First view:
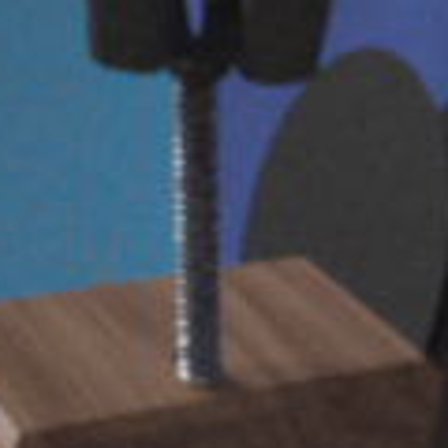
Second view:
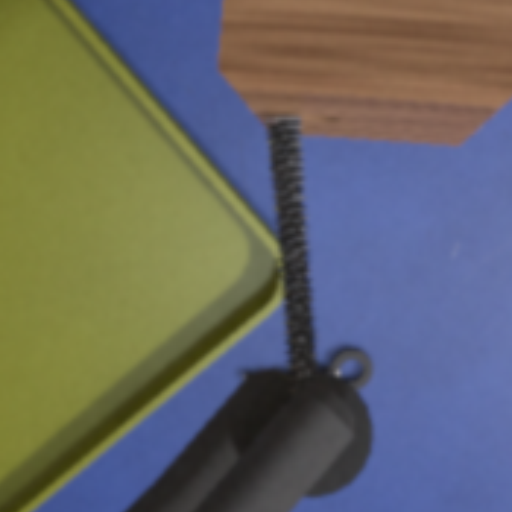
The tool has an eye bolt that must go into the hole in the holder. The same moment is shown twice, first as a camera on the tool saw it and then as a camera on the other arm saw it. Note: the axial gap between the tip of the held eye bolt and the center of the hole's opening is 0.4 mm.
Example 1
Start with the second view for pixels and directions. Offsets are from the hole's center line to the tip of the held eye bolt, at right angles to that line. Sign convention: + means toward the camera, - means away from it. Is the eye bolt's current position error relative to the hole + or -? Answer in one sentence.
The error is +.

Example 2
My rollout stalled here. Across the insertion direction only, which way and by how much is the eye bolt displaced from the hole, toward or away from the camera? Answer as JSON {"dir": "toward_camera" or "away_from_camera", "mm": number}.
{"dir": "toward_camera", "mm": 1.6}

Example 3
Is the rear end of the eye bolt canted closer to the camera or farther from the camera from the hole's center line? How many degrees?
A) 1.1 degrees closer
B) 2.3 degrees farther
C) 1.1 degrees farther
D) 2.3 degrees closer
D

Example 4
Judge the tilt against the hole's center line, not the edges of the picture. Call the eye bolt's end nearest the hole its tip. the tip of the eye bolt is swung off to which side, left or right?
left
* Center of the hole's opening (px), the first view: (200, 358)
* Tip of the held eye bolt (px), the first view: (200, 375)
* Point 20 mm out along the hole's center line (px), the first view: (220, 154)
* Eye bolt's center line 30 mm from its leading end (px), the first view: (194, 39)
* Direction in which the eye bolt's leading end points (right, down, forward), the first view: [0.02, 0.88, 0.47]
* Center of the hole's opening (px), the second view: (317, 118)
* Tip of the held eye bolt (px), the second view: (282, 118)
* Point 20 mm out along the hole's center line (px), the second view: (304, 306)
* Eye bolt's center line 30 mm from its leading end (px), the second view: (306, 405)
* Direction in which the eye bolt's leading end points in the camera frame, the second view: [-0.08, -1.00, -0.01]
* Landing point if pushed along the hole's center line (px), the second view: (283, 114)
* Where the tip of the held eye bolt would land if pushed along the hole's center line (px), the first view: (200, 379)

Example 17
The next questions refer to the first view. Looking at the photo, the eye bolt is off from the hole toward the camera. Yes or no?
Yes
